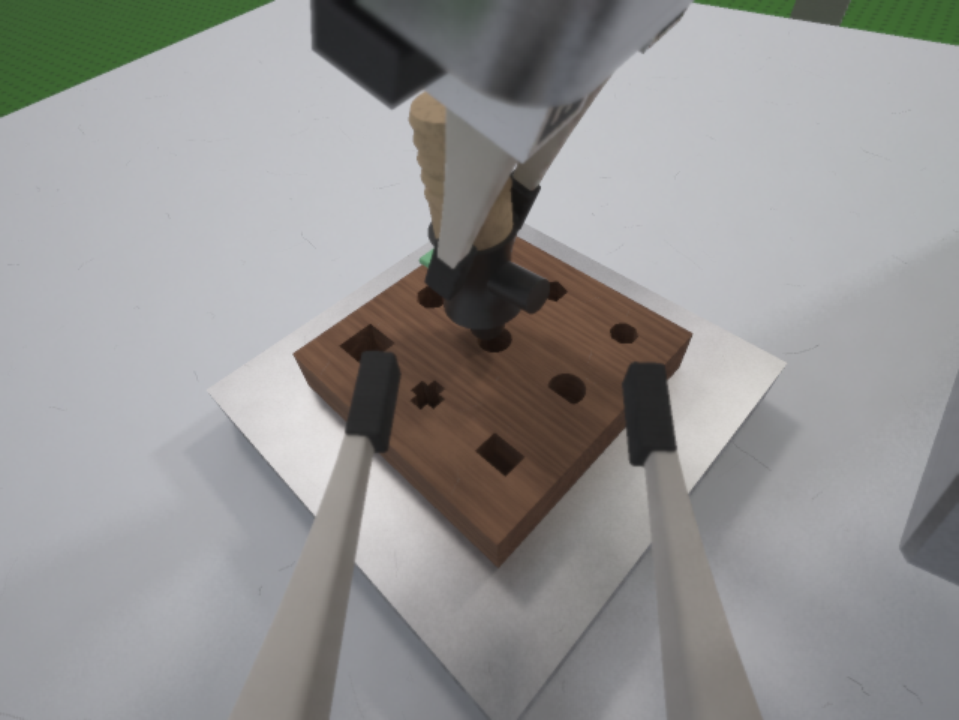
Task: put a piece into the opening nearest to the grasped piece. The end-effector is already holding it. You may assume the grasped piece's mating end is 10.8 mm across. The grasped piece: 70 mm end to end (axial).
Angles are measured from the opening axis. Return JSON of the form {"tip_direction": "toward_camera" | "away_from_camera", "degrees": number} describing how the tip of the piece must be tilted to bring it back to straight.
{"tip_direction": "away_from_camera", "degrees": 2}
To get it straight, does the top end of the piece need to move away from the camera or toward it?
Toward
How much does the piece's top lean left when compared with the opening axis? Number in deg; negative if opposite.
4
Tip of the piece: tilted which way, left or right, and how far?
4° to the right
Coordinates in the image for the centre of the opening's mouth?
(494, 339)
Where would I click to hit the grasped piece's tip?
(487, 327)
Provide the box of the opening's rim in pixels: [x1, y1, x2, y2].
[477, 325, 512, 352]
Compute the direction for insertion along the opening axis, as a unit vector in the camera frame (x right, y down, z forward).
[0.05, 0.63, 0.78]
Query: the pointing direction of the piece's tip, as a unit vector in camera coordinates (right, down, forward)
[0.11, 0.65, 0.75]
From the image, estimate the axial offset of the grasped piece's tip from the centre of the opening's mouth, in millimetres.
3.9 mm
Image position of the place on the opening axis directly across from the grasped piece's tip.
(494, 330)
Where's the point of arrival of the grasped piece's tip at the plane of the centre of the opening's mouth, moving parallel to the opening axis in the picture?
(488, 335)
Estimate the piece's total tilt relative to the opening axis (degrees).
4 deg
